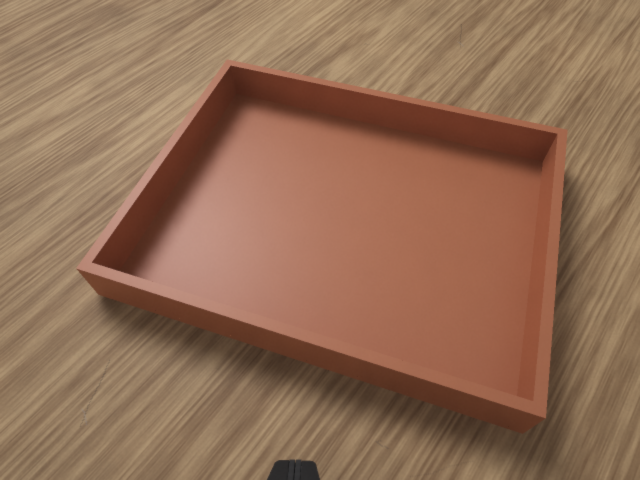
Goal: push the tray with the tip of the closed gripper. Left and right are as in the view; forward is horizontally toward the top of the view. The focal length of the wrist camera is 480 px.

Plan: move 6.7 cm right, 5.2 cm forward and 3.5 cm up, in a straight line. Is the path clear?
Yes

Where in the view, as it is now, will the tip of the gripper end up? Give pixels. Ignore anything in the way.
(518, 258)

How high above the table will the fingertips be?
4.8 cm

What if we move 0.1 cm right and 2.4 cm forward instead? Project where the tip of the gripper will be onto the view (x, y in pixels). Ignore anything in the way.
(301, 386)

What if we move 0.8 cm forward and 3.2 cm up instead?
(289, 413)

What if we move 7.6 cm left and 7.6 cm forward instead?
(108, 255)
